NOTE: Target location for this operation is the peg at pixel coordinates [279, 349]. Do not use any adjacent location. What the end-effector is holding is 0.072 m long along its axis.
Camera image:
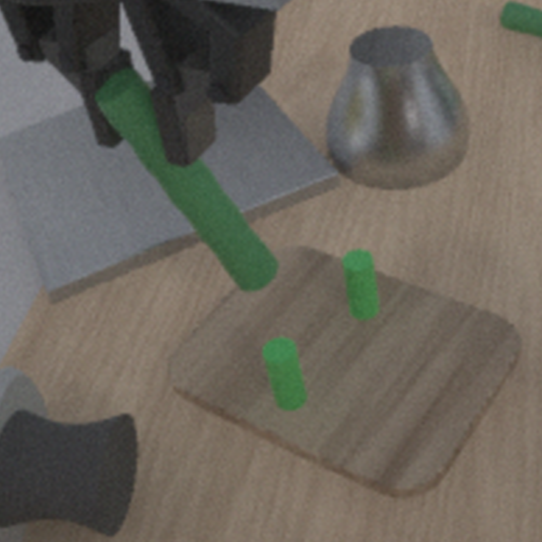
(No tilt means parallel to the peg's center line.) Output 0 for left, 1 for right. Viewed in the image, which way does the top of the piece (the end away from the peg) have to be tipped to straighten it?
1
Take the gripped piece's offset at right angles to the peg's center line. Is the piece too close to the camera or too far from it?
Too far
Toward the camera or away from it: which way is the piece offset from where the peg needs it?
Away
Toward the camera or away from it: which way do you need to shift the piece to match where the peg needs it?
Toward
